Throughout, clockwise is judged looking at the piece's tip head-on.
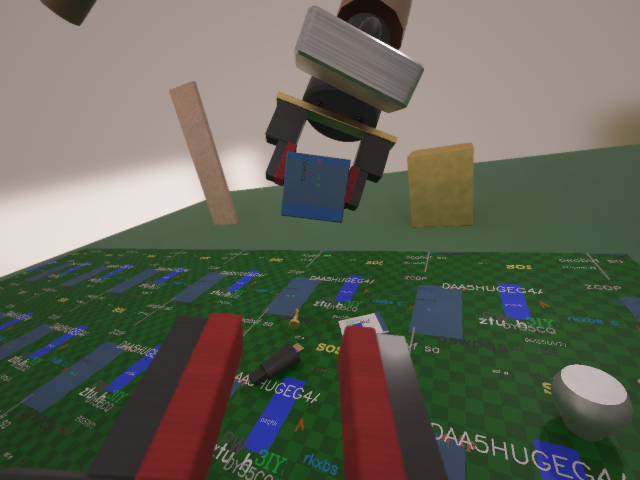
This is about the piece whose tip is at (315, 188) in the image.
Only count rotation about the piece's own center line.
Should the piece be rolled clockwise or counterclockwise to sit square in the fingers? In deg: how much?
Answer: 13° clockwise
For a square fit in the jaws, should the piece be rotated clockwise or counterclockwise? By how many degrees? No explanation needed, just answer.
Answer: 13° clockwise
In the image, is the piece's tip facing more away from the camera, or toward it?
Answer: toward
